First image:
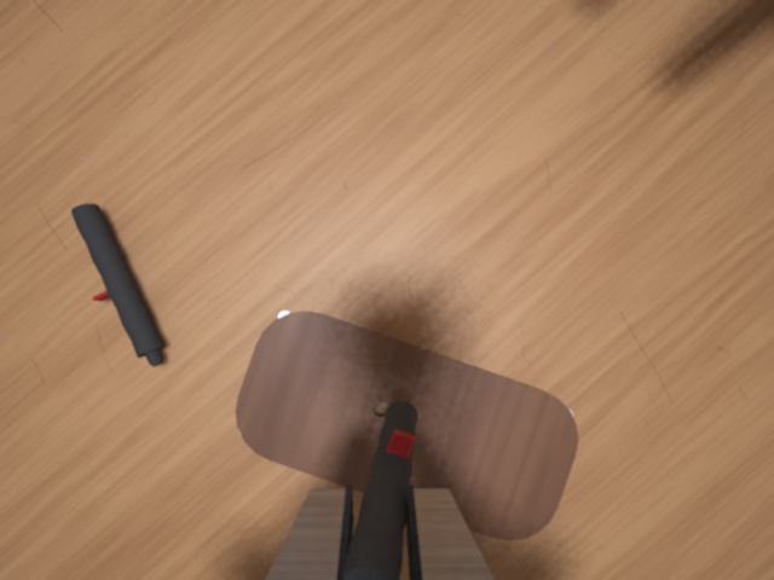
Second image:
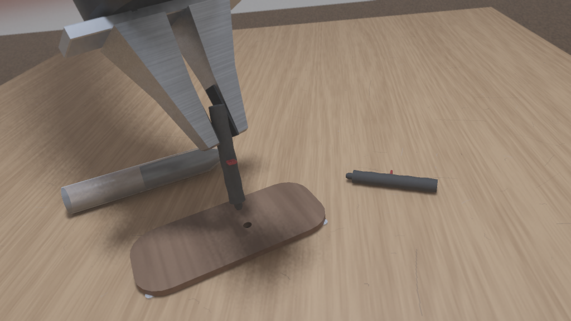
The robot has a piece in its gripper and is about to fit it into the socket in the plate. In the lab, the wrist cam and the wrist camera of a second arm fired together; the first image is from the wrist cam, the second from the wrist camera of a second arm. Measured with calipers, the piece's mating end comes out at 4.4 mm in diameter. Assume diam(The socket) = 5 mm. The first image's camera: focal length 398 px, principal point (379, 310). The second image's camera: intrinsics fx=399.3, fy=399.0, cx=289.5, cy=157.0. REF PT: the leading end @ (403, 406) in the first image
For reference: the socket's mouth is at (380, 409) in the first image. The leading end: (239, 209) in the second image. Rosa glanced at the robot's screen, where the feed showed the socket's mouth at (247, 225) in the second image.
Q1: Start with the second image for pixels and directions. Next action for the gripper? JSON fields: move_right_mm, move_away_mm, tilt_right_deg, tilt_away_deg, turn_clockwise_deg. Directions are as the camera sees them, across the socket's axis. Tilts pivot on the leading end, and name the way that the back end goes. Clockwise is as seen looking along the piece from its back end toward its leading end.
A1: {"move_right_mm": 2.6, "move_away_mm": 7.6, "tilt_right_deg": 0, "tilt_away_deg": -16, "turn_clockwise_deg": 0}
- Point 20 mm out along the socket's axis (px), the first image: (381, 426)
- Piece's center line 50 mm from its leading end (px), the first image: (375, 552)
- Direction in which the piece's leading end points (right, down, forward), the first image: [0.14, -0.23, 0.96]
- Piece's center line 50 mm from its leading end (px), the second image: (219, 118)
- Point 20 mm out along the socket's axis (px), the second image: (241, 197)
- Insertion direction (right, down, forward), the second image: [0.10, 0.84, 0.53]
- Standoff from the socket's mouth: 18.5 mm
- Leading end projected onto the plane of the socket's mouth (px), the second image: (244, 234)
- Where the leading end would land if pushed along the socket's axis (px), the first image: (399, 393)
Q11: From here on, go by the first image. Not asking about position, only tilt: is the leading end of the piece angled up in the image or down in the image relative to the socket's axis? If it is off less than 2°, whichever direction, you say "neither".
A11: Up
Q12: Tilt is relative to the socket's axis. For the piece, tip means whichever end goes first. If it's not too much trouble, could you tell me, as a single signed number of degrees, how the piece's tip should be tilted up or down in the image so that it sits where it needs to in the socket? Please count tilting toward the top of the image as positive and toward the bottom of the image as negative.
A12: -14°
